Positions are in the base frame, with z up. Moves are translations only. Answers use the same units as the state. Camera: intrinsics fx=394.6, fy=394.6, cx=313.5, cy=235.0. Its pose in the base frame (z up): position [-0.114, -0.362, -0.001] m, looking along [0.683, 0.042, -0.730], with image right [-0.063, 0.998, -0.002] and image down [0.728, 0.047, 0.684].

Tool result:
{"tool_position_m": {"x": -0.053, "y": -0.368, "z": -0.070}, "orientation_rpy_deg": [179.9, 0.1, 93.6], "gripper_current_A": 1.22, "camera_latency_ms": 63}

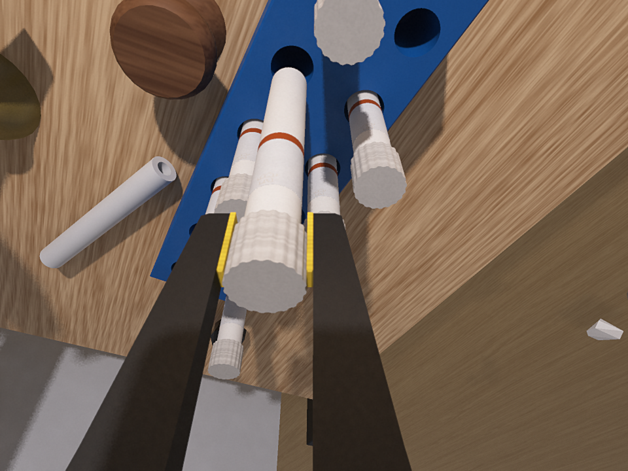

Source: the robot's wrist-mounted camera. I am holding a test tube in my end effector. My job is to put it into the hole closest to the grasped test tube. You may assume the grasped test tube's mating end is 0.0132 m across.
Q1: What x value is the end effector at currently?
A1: -0.053
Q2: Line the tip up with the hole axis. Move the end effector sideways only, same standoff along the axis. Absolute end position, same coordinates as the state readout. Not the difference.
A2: {"x": -0.057, "y": -0.367, "z": -0.070}
